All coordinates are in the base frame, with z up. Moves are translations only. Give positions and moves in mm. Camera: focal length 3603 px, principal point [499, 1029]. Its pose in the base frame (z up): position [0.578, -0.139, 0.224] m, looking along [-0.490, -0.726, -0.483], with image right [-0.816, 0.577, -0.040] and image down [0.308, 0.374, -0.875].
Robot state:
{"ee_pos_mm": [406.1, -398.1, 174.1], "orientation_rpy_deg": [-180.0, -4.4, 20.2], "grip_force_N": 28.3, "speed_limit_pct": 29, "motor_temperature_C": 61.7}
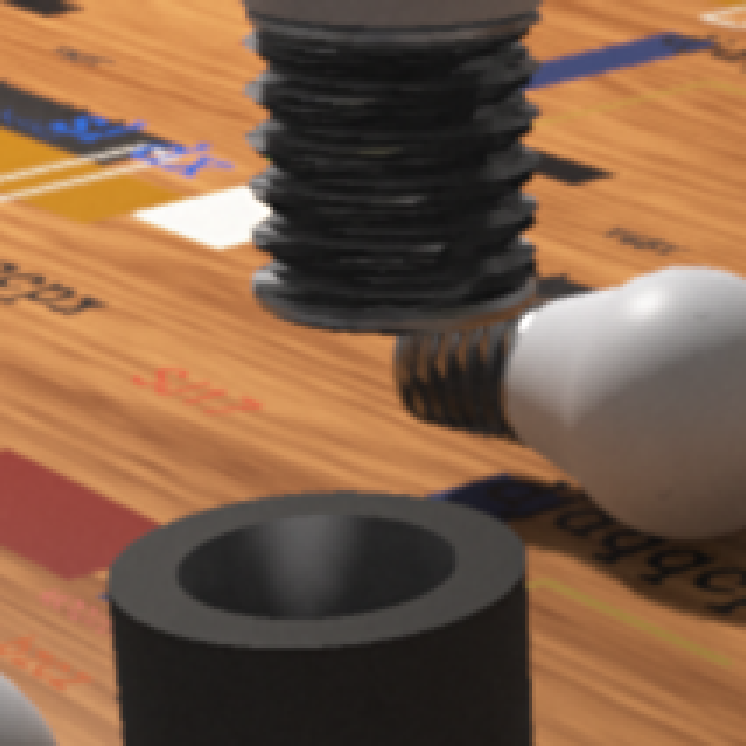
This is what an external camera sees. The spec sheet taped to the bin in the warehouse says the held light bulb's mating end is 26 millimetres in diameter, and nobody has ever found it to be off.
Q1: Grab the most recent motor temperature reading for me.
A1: 61.7 C
